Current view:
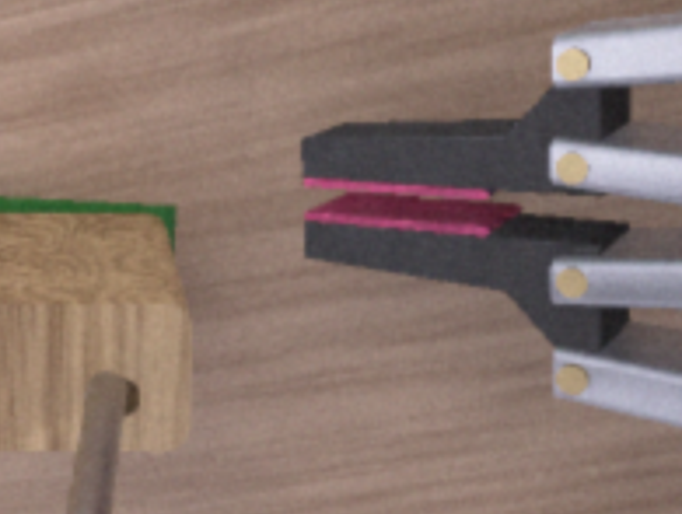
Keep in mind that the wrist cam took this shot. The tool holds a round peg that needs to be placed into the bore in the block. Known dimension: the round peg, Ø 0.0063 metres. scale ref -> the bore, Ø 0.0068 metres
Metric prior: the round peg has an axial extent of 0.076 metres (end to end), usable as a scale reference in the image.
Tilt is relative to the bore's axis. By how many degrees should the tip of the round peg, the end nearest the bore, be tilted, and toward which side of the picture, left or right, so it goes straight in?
8° to the left
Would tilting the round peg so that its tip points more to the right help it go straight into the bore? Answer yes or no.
no
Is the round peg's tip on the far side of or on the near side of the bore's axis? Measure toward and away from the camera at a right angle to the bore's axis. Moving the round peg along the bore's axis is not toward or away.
Near side
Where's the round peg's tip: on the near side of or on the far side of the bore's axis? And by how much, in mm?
3 mm to the near side
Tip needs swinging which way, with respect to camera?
Away from the camera.
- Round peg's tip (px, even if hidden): (107, 385)
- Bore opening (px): (119, 397)
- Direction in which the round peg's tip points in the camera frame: [0.12, -0.41, 0.90]
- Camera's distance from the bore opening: 21.6 cm
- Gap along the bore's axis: 2 mm
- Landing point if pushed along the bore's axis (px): (107, 380)
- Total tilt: 13 deg
